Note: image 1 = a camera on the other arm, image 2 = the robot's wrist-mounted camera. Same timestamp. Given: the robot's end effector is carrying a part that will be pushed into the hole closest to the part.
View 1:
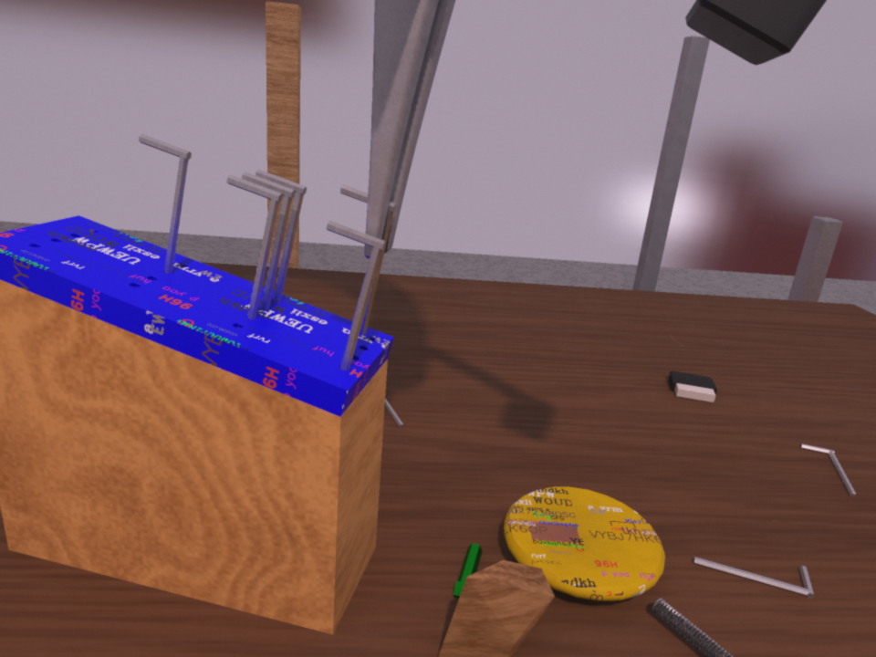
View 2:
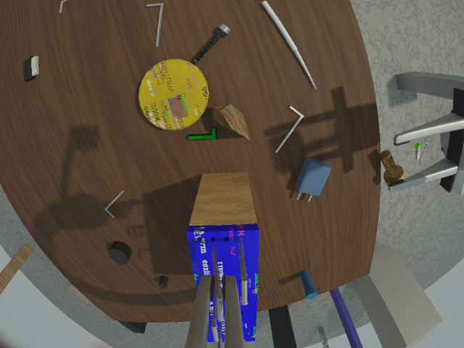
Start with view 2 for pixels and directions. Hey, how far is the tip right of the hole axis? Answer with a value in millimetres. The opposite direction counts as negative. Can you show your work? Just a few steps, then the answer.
Tip at [213, 246], hole at [213, 239]
Gap along the axis ≈ 7.0 mm
Pushed straight in, it lands at [214, 242]
Its miss has a component of 1.5 px right
Scale that way ≈ 1.19 px/mm
Offset = 1.5 / 1.19 = 1.3 mm
Final answer: 1.3
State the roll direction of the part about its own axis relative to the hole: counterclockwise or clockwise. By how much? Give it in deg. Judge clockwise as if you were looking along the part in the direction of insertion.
Can't tell exactly from this view: somewhere between 8 deg clockwise and 38 deg counterclockwise. A closer look or another angle would help.
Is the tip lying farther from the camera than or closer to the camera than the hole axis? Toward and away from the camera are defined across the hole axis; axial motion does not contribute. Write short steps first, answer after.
View 2: tip at [213, 246], hole at [213, 239]
View 1: tip at [361, 332], hole at [363, 347]
Let g be the gap along the axis, d the offset away from view 2's camera, and s the offset to the right in view 2
s ≈ 1.3 mm
In view 2 it looks 5.6 mm out along the axis: 0.51 g + 0.86 d - 0.01 s = 5.6
In view 1 it looks 6.2 mm out along the axis: 0.9 g + 0.18 d - 0.41 s = 6.2
Solving: g = 7.0 mm, d = 2.4 mm
Final answer: Farther
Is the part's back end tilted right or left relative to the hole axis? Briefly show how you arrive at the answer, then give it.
Tip at [213, 246]
50 mm back along its center line: [218, 288]
If it were straight, that would be at [208, 288]
The difference has a component of 10.2 px right
At about 1.66 px/mm, that's 10.2 / 1.66 = 6.1 mm
Its back end leans asin(6.1 / 50) = 7° that way, so its tip points left
Final answer: Right
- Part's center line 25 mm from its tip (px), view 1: [372, 282]
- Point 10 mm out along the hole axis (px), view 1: [369, 327]
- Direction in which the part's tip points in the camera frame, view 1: [-0.25, 0.83, 0.49]
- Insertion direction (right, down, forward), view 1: [-0.30, 0.88, 0.38]
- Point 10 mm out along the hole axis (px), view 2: [212, 245]
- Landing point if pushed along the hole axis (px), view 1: [357, 346]
